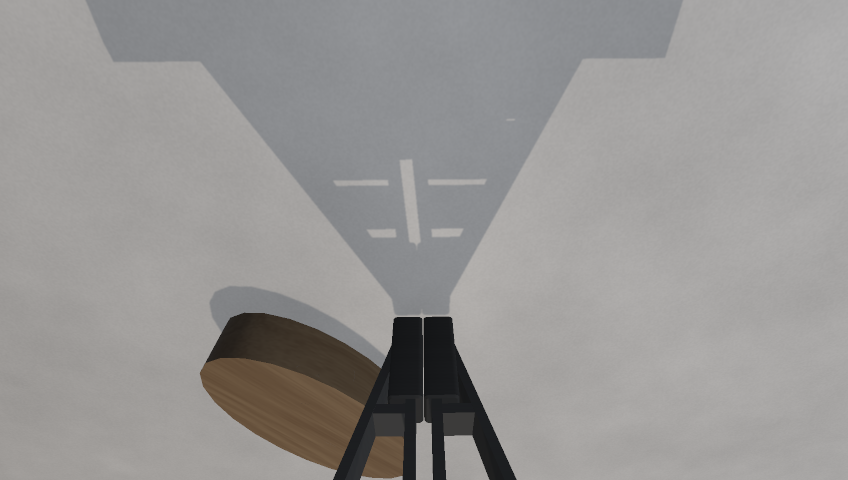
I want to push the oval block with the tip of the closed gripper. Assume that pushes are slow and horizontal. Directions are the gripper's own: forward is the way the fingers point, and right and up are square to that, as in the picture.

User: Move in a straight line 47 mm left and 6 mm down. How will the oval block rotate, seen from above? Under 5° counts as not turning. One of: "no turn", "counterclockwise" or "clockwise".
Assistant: counterclockwise
